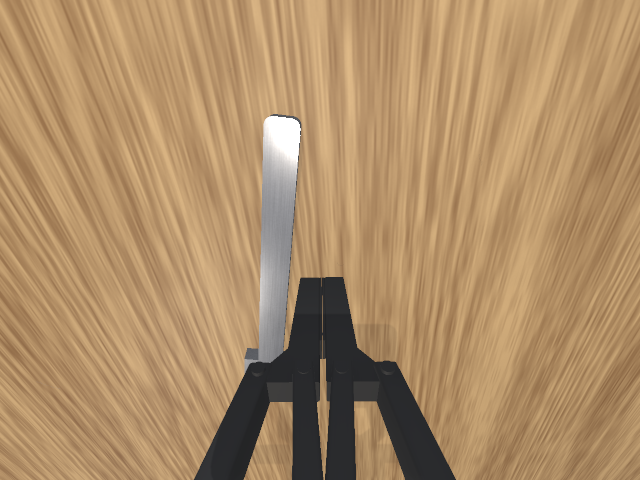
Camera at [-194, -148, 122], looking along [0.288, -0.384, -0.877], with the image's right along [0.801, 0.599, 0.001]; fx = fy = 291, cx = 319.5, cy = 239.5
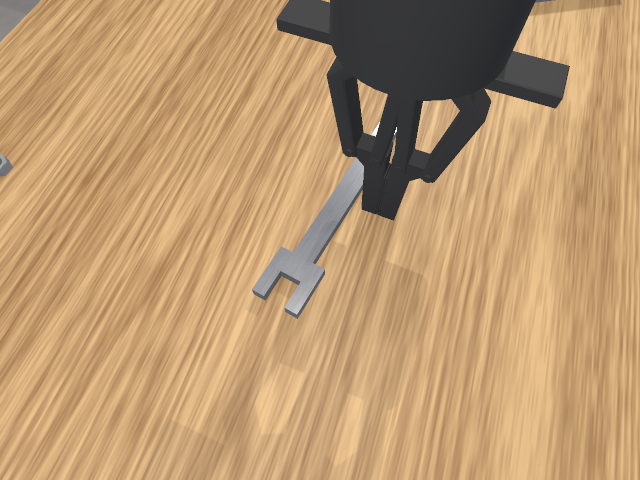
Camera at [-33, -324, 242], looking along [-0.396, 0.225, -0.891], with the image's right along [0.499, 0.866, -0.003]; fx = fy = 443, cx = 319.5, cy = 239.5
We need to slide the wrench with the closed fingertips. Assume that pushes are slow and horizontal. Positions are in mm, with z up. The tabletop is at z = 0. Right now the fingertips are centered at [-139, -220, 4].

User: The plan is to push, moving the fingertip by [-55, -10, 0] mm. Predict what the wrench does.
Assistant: It slides, and turns counterclockwise by about 30° (seen from above).
